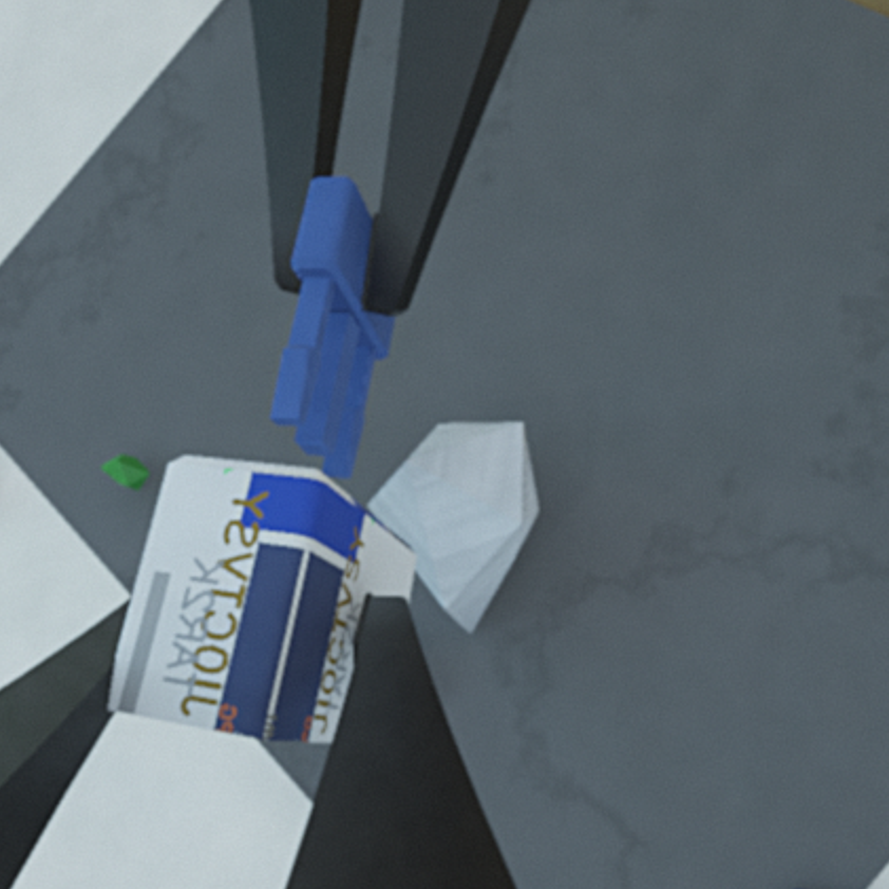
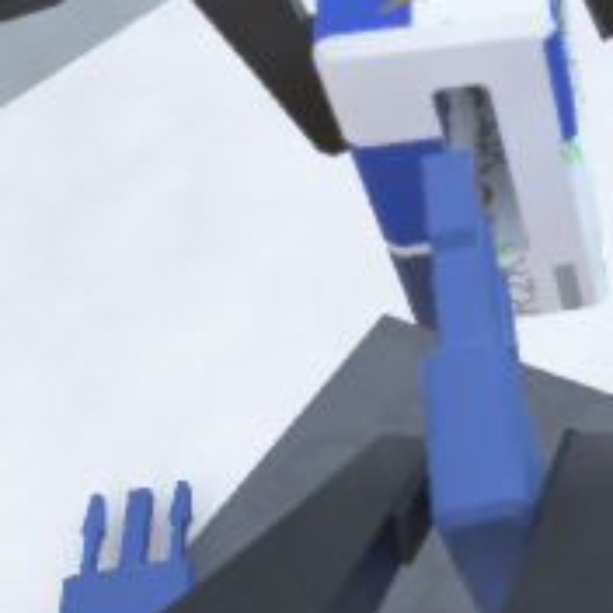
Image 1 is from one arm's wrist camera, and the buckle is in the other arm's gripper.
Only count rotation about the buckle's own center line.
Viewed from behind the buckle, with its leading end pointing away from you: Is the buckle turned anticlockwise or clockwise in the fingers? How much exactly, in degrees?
0.9 degrees clockwise
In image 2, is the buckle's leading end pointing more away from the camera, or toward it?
Away
